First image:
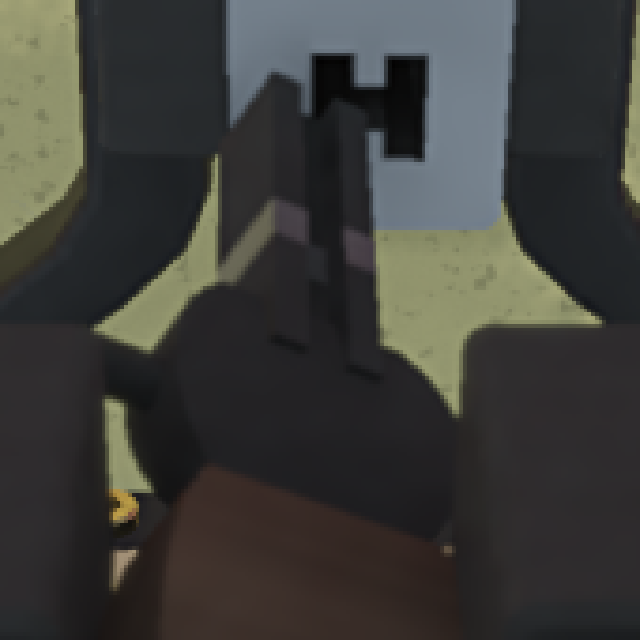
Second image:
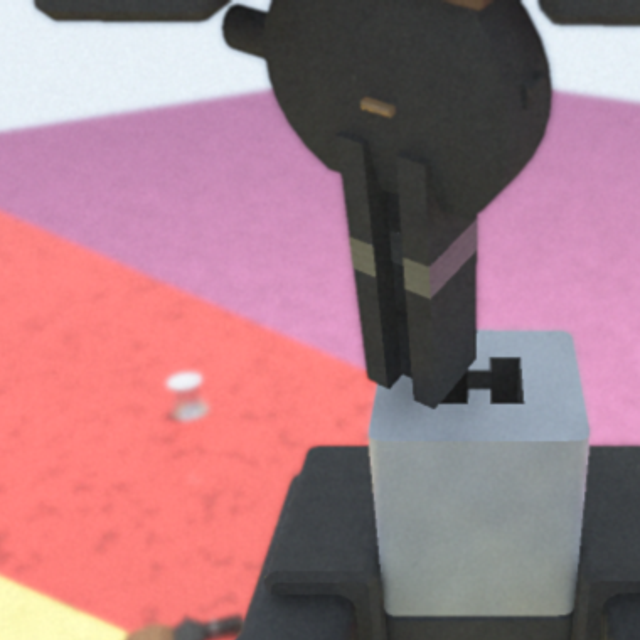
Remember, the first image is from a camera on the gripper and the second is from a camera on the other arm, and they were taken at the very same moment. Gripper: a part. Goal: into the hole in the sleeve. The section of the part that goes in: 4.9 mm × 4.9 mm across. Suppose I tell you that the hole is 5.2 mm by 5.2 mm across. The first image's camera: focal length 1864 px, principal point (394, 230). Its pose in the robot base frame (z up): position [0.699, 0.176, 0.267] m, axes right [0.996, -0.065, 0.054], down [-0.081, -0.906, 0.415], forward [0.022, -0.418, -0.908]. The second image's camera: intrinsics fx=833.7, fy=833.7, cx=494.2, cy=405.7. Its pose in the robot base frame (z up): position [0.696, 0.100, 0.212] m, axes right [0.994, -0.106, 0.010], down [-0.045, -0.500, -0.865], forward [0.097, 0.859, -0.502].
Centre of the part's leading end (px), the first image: (292, 125)
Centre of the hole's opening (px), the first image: (368, 108)
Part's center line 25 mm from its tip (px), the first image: (302, 572)
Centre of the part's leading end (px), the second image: (422, 371)
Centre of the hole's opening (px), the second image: (479, 379)
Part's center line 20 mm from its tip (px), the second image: (404, 49)
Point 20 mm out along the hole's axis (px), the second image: (479, 35)
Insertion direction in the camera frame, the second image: [-0.01, 0.82, 0.57]
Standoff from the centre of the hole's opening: 0.9 mm
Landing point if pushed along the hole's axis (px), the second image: (423, 383)
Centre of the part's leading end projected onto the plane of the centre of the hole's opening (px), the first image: (292, 116)

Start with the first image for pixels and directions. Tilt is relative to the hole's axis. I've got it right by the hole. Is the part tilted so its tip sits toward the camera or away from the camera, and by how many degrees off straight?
Tip toward the camera, 14°

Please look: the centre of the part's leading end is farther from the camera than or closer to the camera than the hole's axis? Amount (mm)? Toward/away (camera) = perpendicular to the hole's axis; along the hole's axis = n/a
Farther, 0.3 mm

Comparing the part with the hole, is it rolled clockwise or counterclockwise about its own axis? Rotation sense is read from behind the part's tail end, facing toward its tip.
Clockwise

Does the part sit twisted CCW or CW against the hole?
It sits twisted 30° CW.

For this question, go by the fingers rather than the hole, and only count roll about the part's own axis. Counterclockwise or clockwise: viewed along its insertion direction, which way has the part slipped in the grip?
It has slipped clockwise in the grip.

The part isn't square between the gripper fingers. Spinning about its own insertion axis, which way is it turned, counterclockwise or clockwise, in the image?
clockwise

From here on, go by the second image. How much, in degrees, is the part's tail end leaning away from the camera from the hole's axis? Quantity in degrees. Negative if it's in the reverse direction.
-14

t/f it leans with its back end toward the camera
true
